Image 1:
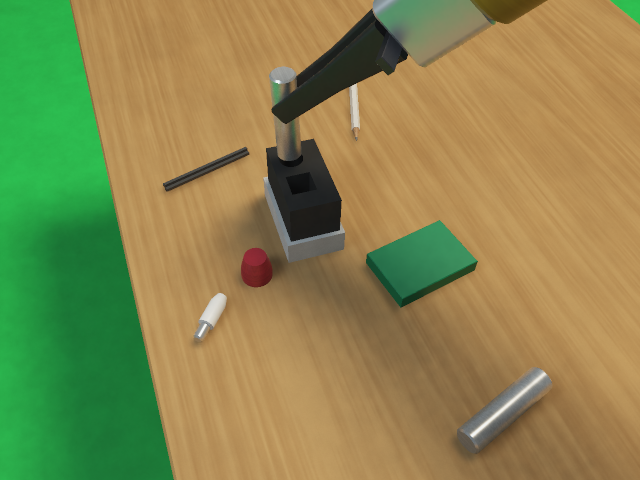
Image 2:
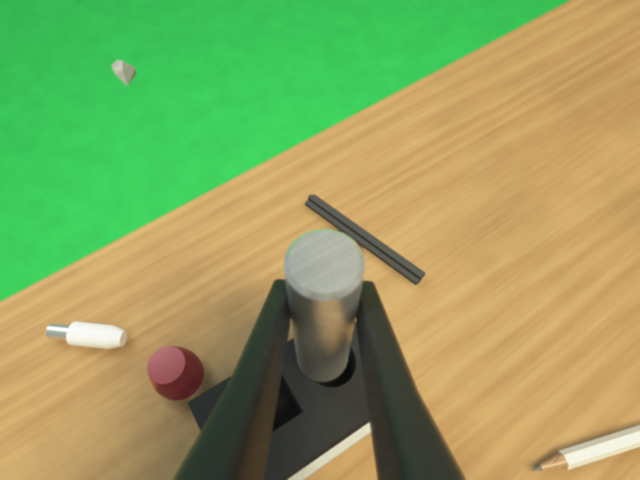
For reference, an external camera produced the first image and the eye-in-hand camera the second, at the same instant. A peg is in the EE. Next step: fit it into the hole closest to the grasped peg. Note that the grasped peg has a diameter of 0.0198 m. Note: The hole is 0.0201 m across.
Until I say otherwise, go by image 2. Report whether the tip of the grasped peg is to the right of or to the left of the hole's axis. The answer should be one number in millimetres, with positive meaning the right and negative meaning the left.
-4

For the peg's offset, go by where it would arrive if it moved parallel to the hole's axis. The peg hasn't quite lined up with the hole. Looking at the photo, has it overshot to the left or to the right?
It has overshot to the left.
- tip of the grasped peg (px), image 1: (289, 153)
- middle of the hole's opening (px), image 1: (291, 158)
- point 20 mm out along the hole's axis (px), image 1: (290, 140)
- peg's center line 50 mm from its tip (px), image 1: (285, 104)
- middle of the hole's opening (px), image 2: (331, 362)
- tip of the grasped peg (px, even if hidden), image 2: (322, 356)
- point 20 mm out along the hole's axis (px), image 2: (332, 348)
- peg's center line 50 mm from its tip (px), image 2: (323, 306)
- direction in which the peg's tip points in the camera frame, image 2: [0.00, 0.52, 0.85]
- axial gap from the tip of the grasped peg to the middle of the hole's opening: 9 mm
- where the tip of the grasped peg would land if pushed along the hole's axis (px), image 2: (322, 362)
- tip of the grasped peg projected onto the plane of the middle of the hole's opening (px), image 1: (289, 161)

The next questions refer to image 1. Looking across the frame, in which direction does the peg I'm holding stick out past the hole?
To the left.

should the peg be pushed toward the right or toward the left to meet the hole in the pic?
toward the right
